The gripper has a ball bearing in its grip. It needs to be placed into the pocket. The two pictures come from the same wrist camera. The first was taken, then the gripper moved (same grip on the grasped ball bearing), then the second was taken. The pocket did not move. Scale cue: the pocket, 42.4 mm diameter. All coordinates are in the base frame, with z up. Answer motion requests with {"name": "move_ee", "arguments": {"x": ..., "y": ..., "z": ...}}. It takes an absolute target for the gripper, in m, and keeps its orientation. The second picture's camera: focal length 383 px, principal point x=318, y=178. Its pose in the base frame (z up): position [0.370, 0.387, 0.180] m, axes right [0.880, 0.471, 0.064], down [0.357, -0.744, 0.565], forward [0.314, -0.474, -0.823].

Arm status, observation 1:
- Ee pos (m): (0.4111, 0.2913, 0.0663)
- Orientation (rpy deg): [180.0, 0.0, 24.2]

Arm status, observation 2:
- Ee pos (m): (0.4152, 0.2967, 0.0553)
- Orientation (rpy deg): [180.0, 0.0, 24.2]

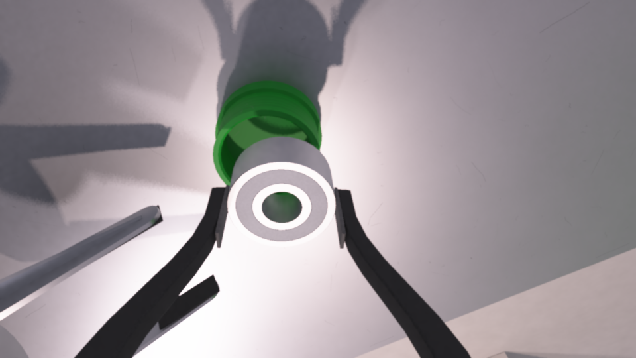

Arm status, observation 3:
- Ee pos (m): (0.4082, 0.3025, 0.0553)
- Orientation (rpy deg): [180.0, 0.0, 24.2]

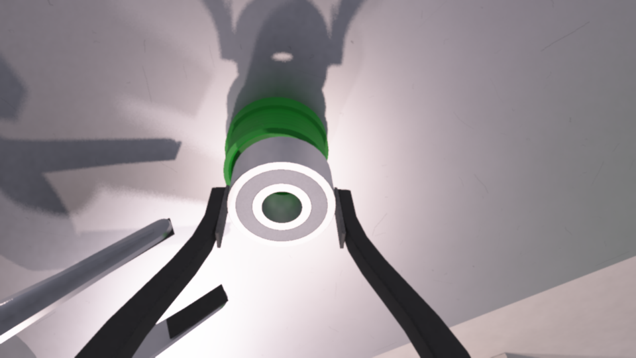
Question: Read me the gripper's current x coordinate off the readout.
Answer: 0.4082 m

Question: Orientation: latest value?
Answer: [180.0, 0.0, 24.2]

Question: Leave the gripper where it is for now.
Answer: {"name": "move_ee", "arguments": {"x": 0.4082, "y": 0.3025, "z": 0.0553}}
